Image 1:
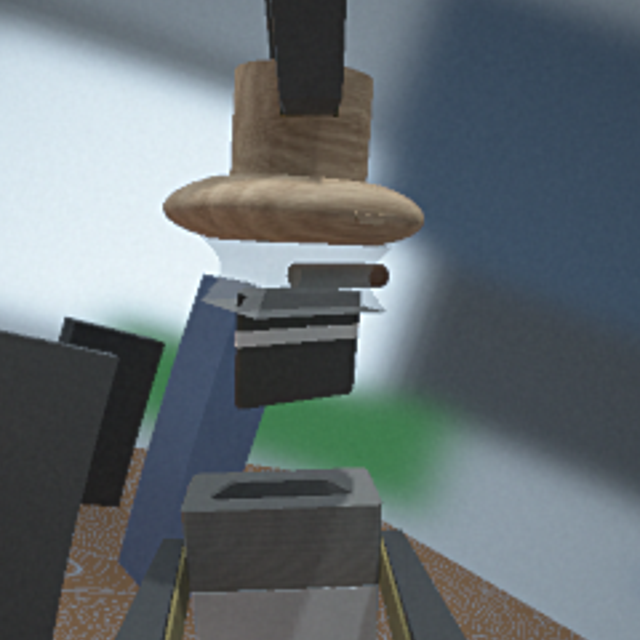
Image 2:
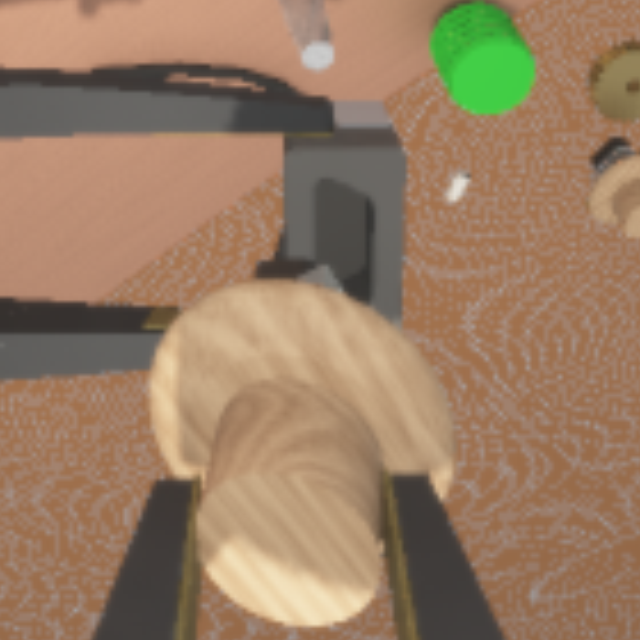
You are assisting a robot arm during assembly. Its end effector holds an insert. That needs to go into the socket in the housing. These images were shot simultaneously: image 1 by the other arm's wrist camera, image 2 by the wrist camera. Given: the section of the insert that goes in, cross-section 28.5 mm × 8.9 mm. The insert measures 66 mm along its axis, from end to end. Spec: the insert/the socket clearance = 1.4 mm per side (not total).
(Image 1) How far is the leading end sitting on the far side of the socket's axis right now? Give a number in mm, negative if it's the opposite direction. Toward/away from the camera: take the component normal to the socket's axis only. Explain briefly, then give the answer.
Image 1: leading end at (287, 395), socket at (280, 487)
Image 2: leading end at (318, 310), socket at (344, 254)
Let g be the gap along the axis, d the offset away from image 1's camera, and s the offset to the right in image 1
s ≈ 2.2 mm
In image 1 it looks 19.0 mm out along the axis: 0.94 g + 0.35 d = 19.0
In image 2 it looks -6.3 mm across the axis (right is positive): 0.99 d - 0.16 s = -6.3
Solving: g = 22.4 mm, d = -6.0 mm
Final answer: -6.0
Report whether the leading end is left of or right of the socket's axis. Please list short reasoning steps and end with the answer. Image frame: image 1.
Leading end at (287, 395), socket at (280, 487)
Gap along the axis ≈ 22.5 mm
Pushed straight in, it lands at (290, 496)
Its miss has a component of 9.9 px right
Scale that way ≈ 4.46 px/mm
Offset = 9.9 / 4.46 = 2.2 mm
Final answer: right
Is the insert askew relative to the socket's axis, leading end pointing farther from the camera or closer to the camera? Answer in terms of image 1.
farther
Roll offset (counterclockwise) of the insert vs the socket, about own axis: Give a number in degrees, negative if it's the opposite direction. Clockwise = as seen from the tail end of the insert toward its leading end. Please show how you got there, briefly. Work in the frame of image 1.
Across its leading end, its midline runs from (230, 403) to (338, 388)
Matched to the socket, that would run from (224, 393) to (350, 398)
So it's rolled about 31° counterclockwise
Final answer: 31
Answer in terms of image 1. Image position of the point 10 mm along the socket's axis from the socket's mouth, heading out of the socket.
(278, 445)
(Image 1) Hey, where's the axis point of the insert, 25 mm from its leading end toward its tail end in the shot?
(294, 275)
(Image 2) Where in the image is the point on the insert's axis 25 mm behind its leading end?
(309, 384)
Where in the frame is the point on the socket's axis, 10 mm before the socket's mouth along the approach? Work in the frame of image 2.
(347, 272)
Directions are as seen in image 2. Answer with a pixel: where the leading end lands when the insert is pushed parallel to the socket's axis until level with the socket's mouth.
(314, 264)
